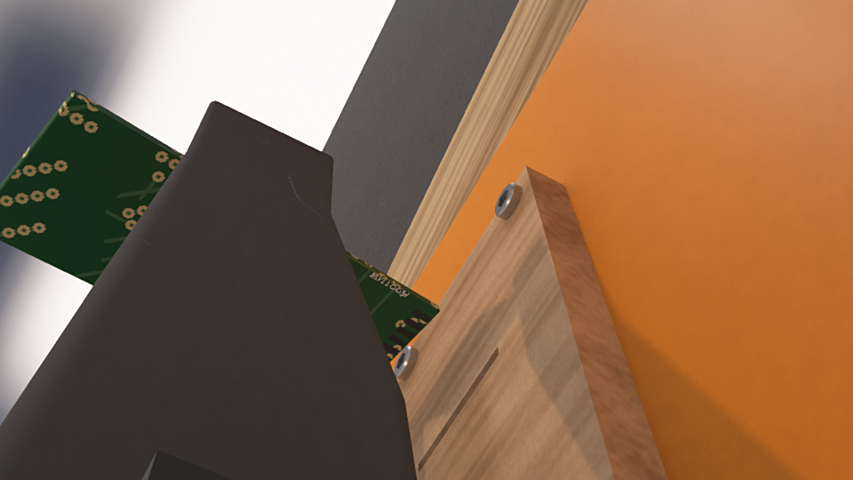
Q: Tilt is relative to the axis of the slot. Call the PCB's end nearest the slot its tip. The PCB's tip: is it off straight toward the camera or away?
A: Away, by 20°.

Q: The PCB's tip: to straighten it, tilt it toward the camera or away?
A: Toward, by 20°.

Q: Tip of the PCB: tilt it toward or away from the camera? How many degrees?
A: Toward, 20°

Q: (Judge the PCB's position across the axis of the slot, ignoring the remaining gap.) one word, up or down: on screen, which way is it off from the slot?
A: up

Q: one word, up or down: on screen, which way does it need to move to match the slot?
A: down

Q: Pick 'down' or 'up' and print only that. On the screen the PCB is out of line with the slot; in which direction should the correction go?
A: down

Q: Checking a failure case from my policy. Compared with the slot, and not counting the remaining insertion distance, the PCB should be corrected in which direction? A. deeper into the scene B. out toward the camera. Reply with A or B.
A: B

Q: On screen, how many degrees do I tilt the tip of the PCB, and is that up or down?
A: 3°, up

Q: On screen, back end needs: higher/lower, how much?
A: Lower, 3°
